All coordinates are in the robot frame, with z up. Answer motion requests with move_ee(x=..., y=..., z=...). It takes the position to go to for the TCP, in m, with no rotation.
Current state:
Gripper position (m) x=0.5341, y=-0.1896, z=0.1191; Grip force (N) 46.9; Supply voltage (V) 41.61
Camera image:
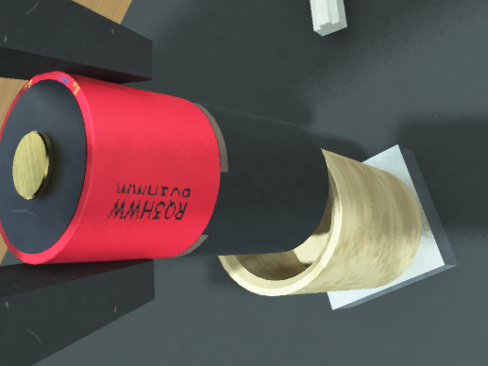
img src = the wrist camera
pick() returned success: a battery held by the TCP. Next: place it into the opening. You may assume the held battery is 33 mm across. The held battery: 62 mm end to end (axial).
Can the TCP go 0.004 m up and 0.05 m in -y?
move_ee(x=0.5341, y=-0.2396, z=0.1231)
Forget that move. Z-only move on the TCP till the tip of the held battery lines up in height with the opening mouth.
move_ee(x=0.5341, y=-0.1896, z=0.1135)
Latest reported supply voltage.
41.61 V
